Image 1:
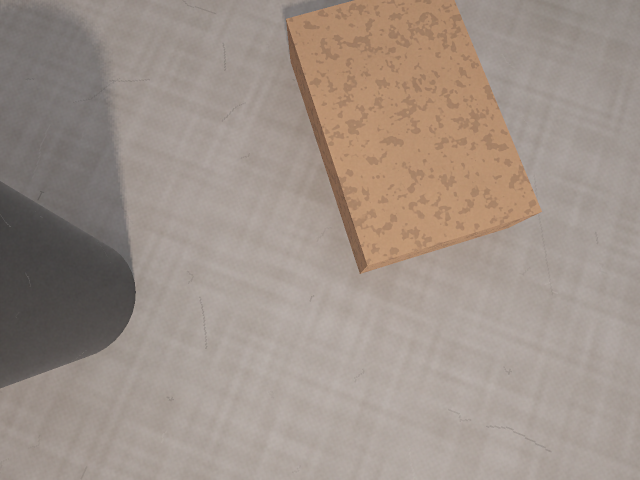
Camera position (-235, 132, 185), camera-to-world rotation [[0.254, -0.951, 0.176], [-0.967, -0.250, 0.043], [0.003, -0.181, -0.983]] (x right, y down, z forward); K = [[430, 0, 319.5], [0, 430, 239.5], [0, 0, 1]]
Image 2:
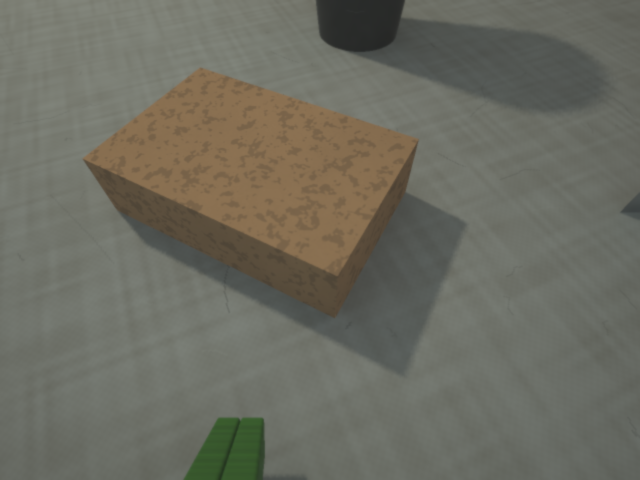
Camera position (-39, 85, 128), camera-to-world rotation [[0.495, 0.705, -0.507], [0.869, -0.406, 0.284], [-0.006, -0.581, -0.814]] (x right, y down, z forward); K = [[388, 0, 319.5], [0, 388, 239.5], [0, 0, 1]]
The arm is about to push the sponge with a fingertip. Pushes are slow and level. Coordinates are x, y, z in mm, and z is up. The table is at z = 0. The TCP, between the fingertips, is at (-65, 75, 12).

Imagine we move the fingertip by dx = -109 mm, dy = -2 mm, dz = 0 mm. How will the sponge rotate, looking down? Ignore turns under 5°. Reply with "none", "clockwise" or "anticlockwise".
clockwise

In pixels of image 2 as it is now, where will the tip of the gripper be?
(131, 183)

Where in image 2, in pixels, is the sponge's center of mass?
(258, 176)

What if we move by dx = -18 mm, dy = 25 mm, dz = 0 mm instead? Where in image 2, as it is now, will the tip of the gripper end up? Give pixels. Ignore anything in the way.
(293, 336)

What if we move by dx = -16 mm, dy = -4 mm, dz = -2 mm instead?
(207, 391)

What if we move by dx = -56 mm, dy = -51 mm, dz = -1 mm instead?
(18, 353)

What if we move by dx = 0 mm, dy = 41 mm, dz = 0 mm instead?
(369, 361)
